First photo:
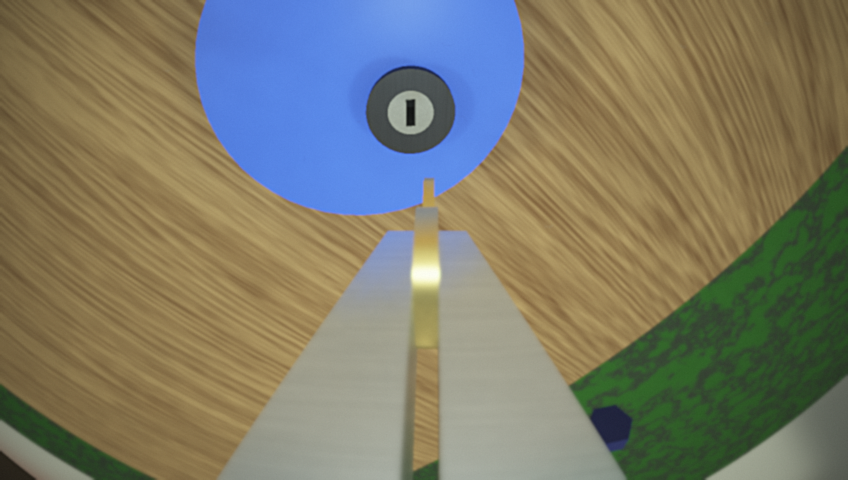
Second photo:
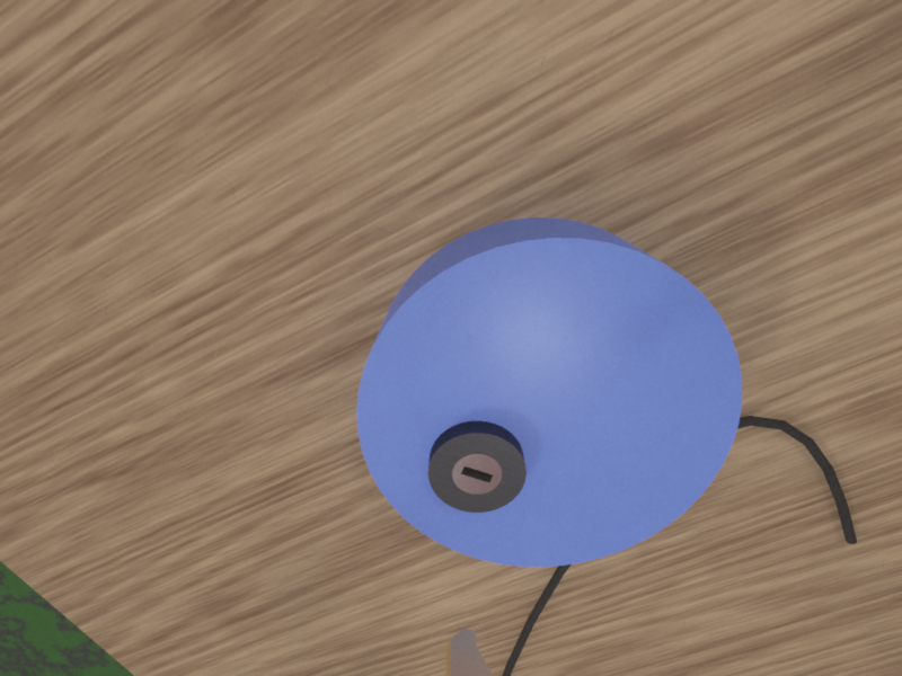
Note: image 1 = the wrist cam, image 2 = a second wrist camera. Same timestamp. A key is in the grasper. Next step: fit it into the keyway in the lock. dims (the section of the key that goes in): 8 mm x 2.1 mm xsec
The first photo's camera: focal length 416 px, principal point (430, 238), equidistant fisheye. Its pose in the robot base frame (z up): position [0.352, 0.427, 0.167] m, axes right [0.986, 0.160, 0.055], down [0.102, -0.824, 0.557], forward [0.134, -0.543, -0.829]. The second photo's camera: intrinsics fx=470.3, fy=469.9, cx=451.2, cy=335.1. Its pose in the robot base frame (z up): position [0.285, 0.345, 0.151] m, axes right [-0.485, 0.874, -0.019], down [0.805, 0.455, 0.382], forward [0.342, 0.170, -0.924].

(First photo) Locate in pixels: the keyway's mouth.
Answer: (410, 112)
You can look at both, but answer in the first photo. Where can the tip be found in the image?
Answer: (429, 182)
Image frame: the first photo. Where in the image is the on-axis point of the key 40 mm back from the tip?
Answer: (426, 317)
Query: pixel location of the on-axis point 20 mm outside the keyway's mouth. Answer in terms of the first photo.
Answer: (411, 134)
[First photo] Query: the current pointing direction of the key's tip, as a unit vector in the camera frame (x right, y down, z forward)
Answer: [0.01, -0.56, 0.83]
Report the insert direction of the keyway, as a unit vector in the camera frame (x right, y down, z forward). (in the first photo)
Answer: [-0.06, -0.56, 0.83]
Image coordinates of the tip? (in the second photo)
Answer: (467, 633)
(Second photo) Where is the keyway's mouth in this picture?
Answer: (477, 474)
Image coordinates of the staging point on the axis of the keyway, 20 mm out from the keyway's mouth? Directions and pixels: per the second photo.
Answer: (479, 528)
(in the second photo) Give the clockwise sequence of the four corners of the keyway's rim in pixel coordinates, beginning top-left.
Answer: (464, 465), (493, 475), (489, 482), (460, 473)
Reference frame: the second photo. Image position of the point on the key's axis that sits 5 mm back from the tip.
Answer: (468, 658)
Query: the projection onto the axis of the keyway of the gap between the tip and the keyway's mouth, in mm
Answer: 44.5 mm
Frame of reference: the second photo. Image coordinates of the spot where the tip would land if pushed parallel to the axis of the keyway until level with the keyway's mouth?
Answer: (465, 481)
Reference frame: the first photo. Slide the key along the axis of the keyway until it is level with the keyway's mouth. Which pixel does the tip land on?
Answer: (421, 119)
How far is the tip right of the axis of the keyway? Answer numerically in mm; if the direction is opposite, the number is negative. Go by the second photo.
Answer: -3.3
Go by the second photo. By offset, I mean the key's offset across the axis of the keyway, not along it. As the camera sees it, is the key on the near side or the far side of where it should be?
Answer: the far side
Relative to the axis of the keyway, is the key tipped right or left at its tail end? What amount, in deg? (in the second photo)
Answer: right, 2°
